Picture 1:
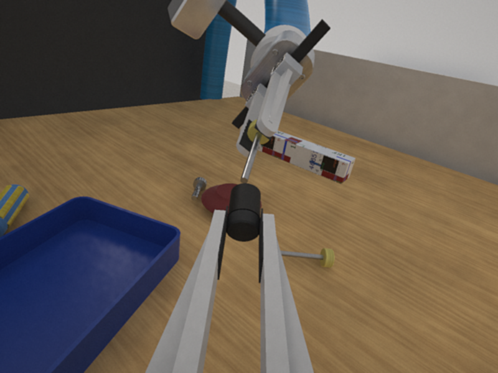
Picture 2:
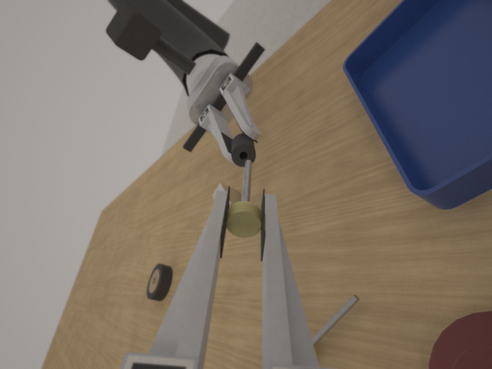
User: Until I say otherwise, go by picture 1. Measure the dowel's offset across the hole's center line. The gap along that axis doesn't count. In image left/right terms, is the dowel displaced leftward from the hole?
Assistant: Yes
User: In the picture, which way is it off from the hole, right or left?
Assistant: left
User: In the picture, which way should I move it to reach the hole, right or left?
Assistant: right
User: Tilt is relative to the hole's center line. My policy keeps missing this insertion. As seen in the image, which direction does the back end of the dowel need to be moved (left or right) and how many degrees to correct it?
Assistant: Left, 8 degrees
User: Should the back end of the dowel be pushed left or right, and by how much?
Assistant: Left, 8°
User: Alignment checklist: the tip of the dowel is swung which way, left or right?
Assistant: left
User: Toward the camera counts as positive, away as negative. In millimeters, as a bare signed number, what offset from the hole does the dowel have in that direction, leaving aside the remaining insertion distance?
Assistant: -2.0
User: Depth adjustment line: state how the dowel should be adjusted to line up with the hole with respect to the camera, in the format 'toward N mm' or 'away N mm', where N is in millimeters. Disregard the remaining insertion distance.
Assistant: toward 2.0 mm
